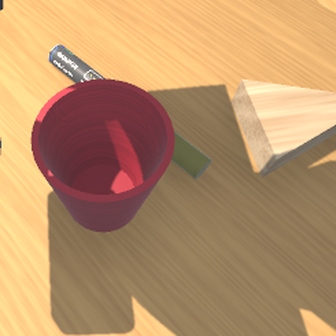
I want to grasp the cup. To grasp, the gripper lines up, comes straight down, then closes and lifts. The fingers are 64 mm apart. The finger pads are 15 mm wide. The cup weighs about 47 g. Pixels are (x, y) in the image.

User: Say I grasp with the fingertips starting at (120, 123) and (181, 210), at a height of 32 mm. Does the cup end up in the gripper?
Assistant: No.
